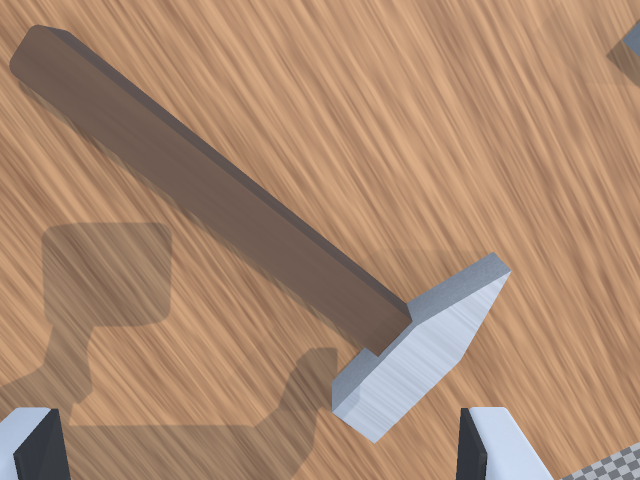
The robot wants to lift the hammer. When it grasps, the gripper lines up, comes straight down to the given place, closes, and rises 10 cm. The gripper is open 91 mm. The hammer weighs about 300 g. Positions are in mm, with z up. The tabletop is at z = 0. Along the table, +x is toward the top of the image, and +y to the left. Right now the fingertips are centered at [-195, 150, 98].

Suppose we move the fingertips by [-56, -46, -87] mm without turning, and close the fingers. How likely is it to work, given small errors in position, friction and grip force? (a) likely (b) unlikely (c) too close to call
b

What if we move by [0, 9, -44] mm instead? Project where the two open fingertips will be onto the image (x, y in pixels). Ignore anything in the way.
[104, 352] and [396, 351]

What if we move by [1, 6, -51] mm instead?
[122, 337] and [402, 336]
